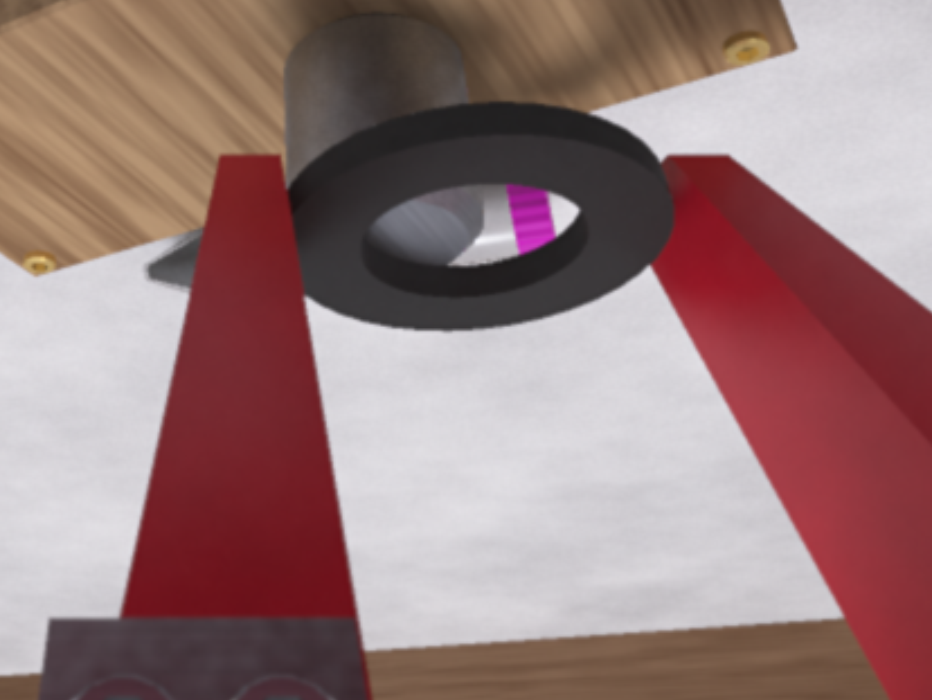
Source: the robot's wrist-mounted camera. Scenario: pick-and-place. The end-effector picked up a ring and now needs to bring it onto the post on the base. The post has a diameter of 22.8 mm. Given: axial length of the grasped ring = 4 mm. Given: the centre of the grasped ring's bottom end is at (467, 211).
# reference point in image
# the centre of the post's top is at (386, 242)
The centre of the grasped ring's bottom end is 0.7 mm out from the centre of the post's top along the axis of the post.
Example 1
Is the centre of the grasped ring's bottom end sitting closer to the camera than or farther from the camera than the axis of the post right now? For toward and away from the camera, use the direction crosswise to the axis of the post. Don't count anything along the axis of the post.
Closer
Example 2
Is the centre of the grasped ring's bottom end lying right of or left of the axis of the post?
Right
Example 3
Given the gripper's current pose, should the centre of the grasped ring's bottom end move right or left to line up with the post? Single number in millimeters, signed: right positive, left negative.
-9.4
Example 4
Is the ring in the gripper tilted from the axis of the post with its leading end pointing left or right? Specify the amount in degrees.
Left, 1°
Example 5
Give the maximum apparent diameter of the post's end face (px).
163 px
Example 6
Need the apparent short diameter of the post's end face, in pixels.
80 px
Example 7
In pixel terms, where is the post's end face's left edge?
(305, 248)
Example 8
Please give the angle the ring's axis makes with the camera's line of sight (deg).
60°
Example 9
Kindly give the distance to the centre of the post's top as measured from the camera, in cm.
14.8 cm
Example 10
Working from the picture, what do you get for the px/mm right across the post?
8.7
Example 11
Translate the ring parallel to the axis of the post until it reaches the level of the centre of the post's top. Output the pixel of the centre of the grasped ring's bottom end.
(467, 206)
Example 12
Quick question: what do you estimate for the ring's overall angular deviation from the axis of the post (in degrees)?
1°
